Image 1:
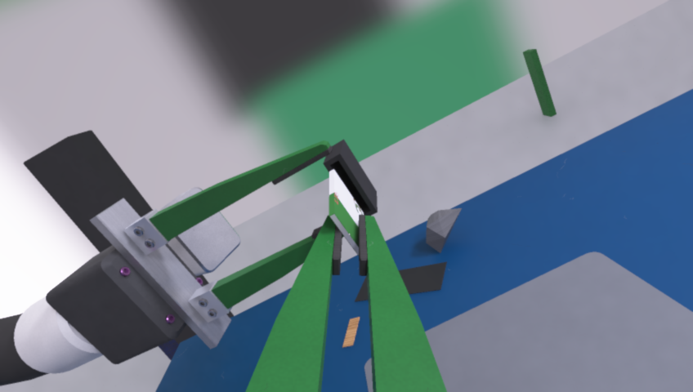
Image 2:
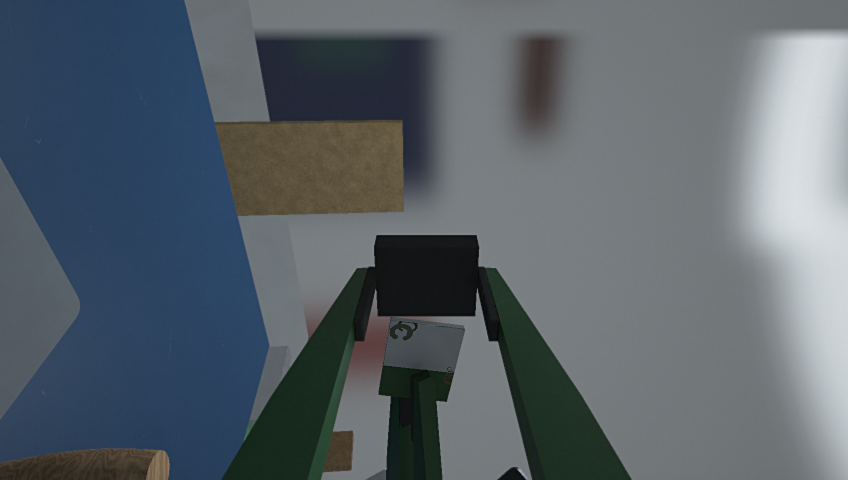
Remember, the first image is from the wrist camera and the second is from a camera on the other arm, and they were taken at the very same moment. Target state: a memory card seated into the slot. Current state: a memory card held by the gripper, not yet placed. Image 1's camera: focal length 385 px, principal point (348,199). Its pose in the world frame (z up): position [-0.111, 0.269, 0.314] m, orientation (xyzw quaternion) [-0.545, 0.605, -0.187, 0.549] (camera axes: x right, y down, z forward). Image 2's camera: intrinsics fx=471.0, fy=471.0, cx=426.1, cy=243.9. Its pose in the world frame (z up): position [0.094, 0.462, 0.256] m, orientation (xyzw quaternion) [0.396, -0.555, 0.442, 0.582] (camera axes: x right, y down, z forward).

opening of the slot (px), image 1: (350,188)
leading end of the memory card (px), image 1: (346,192)
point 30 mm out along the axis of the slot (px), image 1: (346,219)
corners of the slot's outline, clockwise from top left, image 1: (329,165), (338,160), (371,210), (362,215)
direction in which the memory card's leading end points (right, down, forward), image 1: [-0.04, -0.51, 0.86]
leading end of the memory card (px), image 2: (428,322)
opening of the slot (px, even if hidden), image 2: (426,309)
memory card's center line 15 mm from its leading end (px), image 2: (420,359)
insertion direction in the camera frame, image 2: [0.00, -0.89, -0.45]
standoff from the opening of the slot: 4.3 mm
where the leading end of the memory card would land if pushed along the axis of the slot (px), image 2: (428,311)
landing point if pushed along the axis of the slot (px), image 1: (347,188)
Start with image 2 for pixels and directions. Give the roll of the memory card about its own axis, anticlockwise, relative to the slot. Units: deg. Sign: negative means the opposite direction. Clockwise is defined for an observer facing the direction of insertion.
-2
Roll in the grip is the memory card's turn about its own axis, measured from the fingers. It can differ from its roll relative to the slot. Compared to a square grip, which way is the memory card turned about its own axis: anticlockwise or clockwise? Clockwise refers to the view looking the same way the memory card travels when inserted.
anticlockwise
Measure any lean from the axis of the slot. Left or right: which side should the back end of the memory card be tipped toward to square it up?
Right
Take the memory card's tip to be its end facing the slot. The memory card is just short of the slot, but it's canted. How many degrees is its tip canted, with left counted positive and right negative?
-10°
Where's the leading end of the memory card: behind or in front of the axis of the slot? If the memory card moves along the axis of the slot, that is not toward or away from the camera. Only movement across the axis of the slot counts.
in front
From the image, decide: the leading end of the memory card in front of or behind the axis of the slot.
in front
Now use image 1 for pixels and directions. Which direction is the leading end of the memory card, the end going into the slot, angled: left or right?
left
